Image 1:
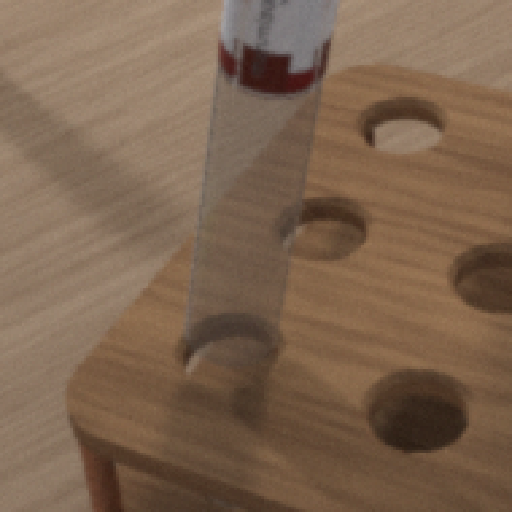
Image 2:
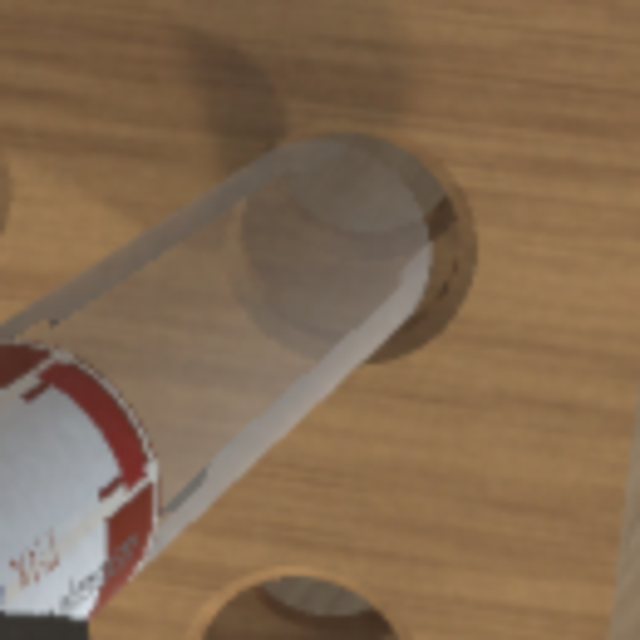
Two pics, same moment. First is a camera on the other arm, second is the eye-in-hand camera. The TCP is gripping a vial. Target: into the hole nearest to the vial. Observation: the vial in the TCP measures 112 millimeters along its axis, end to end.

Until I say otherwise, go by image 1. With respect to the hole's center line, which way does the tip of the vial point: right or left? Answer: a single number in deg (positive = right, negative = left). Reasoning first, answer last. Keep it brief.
Tip at [230, 335]
50 mm back along its center line: [266, 95]
If it were straight, that would be at [195, 68]
The difference has a component of 67.0 px right
At about 7.33 px/mm, that's 67.0 / 7.33 = 9.1 mm
Its tail end leans asin(9.1 / 50) = 10° that way, so its tip points left
Final answer: -10
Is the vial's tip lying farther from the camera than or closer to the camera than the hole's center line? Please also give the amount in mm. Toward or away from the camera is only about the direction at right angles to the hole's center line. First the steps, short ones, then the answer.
Image 1: tip at [230, 335], hole at [229, 349]
Image 2: tip at [328, 242], hole at [348, 243]
Let g be the gap along the axis, d the offset away from image 1's camera, and s the offset to the right in image 1
s ≈ 0.3 mm
In image 1 it looks 2.2 mm out along the axis: 0.73 g + 0.68 d = 2.2
In image 2 it looks -1.3 mm across the axis (right is positive): 0.63 d - 0.78 s = -1.3
Solving: g = 4.6 mm, d = -1.7 mm
Final answer: 1.7 mm closer
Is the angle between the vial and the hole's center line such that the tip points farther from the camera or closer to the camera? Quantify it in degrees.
8° farther
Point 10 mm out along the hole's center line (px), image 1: [223, 302]
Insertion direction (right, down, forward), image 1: [0.08, 0.80, 0.59]
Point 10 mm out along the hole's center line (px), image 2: [340, 282]
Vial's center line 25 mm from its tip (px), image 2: [212, 332]
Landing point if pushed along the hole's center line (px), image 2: [331, 224]
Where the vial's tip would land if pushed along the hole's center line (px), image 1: [233, 356]
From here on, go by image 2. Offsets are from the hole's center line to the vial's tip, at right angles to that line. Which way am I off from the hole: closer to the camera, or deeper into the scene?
Closer to the camera.
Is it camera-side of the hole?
Yes.
